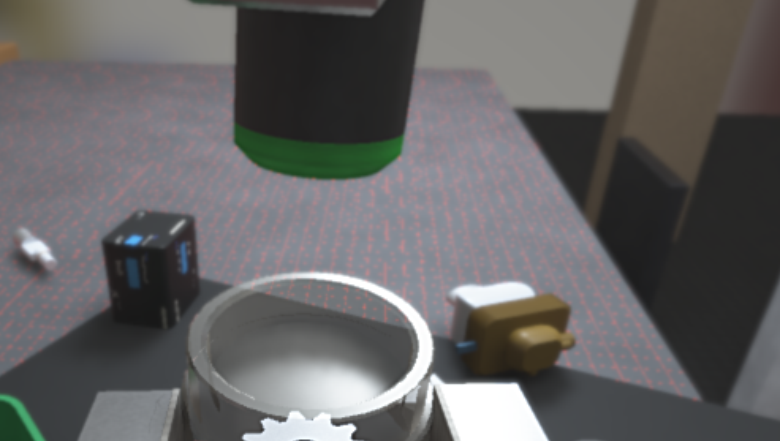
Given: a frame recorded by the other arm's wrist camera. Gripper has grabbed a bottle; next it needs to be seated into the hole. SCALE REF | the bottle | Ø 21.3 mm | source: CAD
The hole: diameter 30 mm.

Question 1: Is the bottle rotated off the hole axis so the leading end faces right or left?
Left
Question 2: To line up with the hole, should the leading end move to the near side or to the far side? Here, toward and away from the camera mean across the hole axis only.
Near side
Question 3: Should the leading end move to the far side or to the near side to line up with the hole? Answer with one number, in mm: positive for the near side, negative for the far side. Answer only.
+4.5
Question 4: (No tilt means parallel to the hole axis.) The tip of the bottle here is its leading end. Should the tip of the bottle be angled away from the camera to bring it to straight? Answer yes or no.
yes
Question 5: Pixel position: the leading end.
(315,160)
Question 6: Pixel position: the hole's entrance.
(309,335)
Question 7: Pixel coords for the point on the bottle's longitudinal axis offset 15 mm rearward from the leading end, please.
(327,31)
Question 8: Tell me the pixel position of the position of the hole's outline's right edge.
(413,339)
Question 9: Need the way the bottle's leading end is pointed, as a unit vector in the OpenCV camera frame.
[-0.06, 0.86, 0.51]
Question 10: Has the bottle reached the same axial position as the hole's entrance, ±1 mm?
No
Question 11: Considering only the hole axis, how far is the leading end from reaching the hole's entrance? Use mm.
24.7 mm
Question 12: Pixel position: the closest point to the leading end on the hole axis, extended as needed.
(316,174)
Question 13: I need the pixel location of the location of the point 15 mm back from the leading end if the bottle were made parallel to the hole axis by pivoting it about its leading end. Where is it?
(321,34)
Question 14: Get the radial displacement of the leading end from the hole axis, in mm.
4.6 mm
